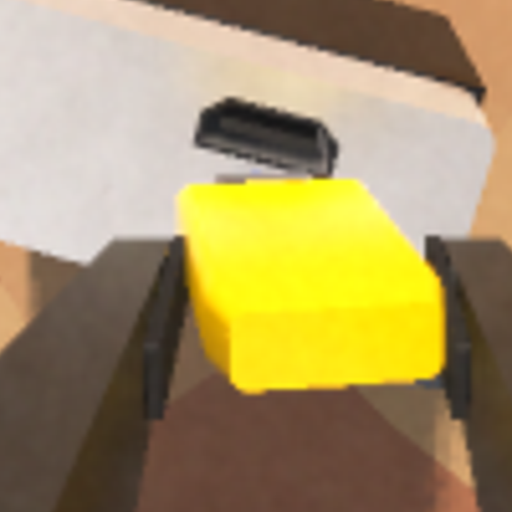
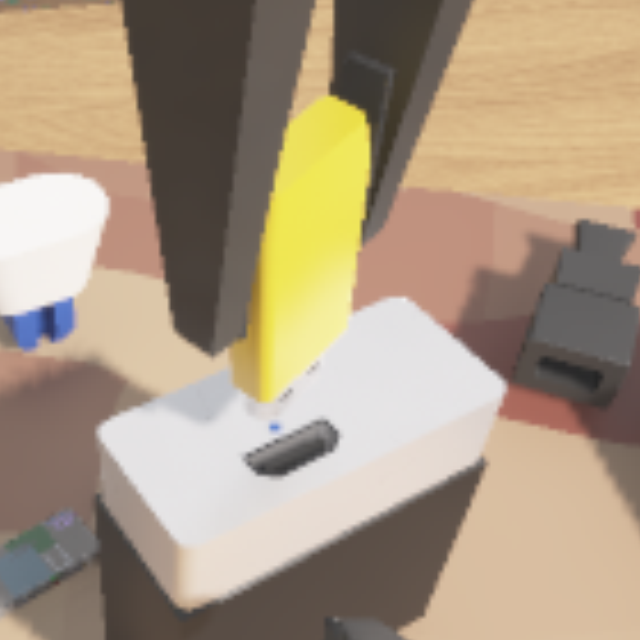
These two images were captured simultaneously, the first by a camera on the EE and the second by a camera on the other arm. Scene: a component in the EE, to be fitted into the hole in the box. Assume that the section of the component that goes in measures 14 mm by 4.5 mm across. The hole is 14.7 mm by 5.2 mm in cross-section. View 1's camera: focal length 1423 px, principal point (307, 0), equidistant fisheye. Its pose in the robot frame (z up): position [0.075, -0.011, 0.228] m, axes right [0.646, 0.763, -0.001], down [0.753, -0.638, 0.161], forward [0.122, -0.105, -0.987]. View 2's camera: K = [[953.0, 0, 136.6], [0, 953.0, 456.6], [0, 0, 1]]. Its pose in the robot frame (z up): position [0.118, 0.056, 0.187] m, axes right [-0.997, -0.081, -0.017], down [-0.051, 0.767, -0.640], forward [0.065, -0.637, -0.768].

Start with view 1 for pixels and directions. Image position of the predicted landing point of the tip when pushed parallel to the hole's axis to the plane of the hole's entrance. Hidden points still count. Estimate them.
(262, 167)
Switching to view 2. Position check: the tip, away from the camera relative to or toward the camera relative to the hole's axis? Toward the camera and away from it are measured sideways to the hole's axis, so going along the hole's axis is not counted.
Away
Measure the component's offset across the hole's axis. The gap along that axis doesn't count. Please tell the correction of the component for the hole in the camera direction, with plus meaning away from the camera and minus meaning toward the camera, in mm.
-2.5 mm
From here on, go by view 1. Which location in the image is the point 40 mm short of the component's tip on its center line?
(323, 319)
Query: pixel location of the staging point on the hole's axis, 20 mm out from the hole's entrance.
(262, 188)
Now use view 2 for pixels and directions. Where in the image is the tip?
(287, 390)
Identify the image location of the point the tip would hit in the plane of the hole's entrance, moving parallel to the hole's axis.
(280, 435)
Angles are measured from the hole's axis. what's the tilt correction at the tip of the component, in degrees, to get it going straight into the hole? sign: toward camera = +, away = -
+9.1°
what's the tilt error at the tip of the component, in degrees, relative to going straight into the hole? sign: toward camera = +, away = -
-9.1°
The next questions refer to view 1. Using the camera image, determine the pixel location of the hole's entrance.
(268, 136)
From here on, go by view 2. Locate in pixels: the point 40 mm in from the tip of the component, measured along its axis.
(298, 187)
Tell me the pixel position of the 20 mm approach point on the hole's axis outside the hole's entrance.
(311, 357)
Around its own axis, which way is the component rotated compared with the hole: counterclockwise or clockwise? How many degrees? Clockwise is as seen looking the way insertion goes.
Counterclockwise, 15.2°
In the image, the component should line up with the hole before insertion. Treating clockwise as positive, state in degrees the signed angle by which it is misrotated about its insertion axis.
-15.2°
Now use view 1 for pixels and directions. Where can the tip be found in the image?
(259, 193)
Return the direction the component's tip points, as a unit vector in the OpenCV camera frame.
[-0.16, -0.12, 0.98]
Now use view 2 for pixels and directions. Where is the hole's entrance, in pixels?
(295, 450)
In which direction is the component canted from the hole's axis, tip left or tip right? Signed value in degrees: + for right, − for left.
2.9
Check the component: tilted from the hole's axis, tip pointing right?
Yes
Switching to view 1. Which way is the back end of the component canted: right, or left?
It's canted right.
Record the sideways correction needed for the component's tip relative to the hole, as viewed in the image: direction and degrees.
Right, 8.8°
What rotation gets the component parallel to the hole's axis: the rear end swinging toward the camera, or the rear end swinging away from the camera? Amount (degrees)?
Away, 3.5°
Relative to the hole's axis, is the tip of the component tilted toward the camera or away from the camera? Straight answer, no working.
Away
